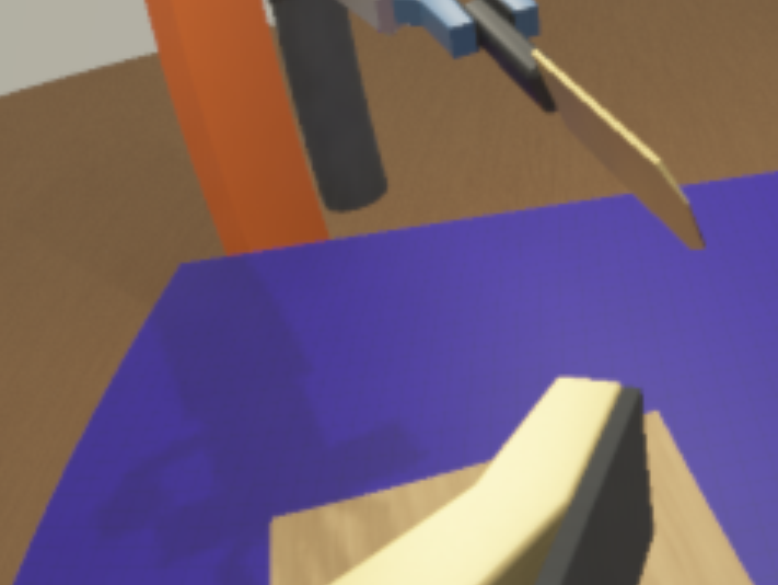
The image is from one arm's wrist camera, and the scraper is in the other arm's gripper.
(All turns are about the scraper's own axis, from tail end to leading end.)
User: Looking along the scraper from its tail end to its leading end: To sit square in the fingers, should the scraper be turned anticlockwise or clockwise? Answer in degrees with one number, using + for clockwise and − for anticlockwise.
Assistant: -17

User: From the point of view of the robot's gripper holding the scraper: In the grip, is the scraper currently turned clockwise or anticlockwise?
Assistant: Clockwise

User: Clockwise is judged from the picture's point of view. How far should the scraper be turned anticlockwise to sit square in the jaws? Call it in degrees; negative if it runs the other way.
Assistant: -17

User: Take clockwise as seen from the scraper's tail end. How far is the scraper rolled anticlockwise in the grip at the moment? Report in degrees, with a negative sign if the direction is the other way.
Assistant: -17
